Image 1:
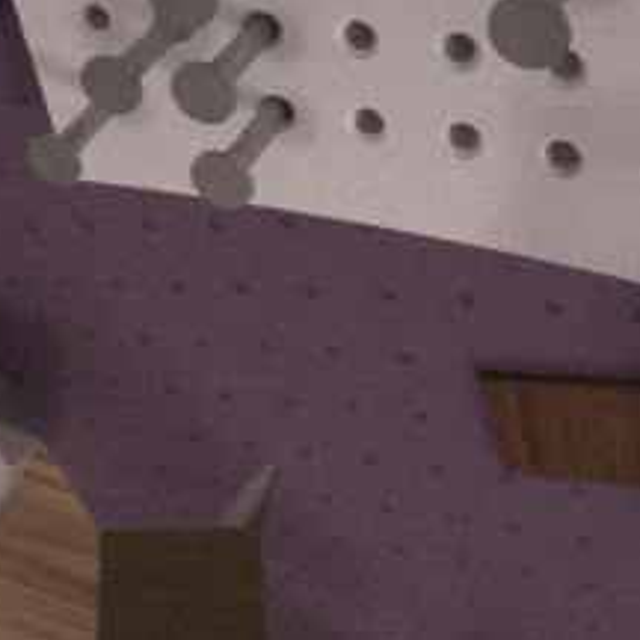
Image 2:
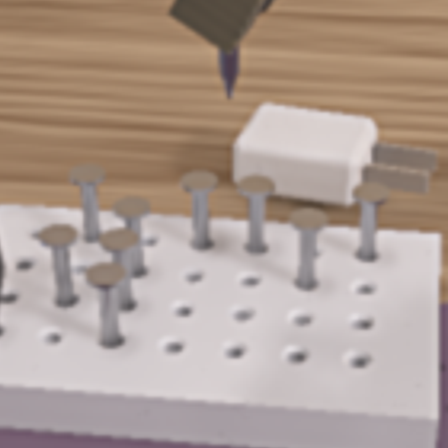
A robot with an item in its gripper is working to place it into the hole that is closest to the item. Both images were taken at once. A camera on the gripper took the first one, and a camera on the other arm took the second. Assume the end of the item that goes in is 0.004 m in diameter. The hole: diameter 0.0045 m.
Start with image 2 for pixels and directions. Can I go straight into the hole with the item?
Yes. It's lined up and straight, so push it straight in.
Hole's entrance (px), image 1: (460, 140)
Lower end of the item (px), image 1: (273, 464)
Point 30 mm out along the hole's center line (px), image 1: (383, 275)
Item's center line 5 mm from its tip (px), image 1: (251, 502)
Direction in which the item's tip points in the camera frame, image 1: [0.46, -0.77, 0.45]
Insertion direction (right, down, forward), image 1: [0.46, -0.77, 0.44]
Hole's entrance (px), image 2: (233, 349)
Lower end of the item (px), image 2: (229, 99)
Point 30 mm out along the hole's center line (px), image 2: (232, 233)
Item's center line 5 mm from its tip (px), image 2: (229, 74)
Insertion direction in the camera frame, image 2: [-0.02, 0.80, 0.60]
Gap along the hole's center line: 60.2 mm
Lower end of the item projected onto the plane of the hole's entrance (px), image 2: (232, 349)
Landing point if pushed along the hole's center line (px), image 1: (459, 139)
